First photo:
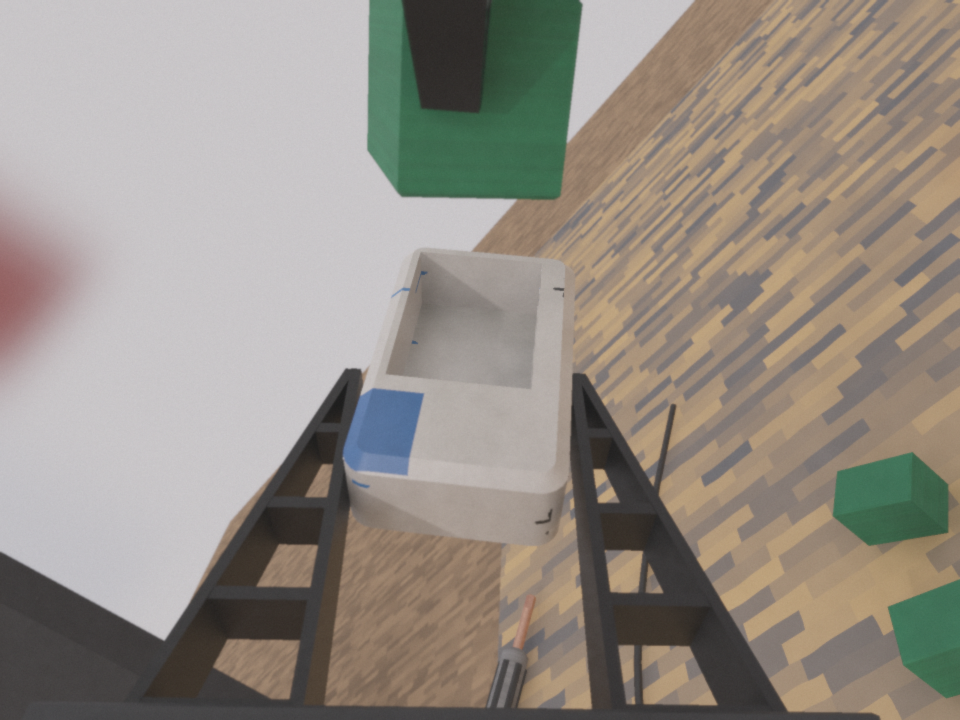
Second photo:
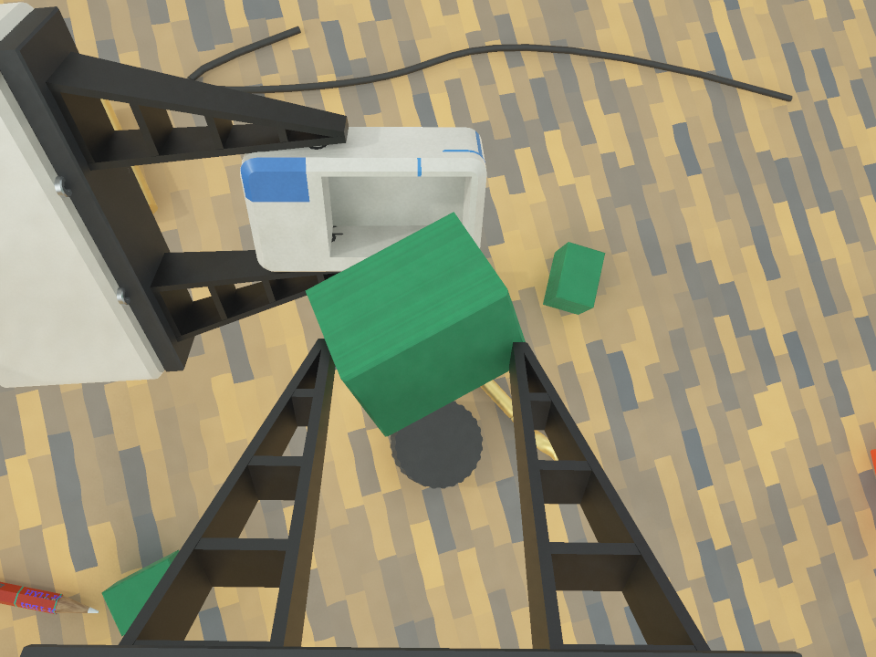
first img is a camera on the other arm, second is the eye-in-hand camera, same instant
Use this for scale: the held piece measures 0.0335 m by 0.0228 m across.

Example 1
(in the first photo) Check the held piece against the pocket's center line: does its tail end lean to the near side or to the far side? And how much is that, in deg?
19° to the far side

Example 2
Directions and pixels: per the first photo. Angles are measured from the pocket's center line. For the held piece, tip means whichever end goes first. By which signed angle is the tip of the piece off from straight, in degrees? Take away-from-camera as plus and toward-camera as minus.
-19°

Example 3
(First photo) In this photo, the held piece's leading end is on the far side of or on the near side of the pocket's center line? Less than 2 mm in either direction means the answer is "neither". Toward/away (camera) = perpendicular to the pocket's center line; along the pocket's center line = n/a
neither

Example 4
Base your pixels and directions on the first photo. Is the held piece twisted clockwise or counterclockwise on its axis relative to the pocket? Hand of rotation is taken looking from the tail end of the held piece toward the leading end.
Counterclockwise

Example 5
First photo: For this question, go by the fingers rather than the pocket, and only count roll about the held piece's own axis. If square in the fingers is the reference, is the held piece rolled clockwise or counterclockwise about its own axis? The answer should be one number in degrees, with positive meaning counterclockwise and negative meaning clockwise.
20

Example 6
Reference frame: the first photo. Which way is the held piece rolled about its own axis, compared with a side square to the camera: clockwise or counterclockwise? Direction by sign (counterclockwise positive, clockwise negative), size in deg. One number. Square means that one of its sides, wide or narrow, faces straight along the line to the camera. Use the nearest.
13
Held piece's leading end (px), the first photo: (453, 175)
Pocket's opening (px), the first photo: (470, 313)
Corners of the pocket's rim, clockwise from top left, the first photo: (420, 251), (542, 262), (531, 389), (385, 374)
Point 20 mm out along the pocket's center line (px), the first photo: (473, 218)
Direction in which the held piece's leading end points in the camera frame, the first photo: [-0.07, 0.91, 0.41]
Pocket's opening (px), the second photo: (397, 218)
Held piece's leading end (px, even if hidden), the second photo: (397, 284)
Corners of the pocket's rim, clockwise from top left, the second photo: (321, 176), (471, 176), (465, 256), (329, 257)
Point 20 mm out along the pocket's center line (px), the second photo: (397, 272)
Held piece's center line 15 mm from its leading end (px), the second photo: (423, 332)
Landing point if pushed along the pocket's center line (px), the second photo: (397, 207)
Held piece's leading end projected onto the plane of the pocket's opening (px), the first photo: (452, 312)
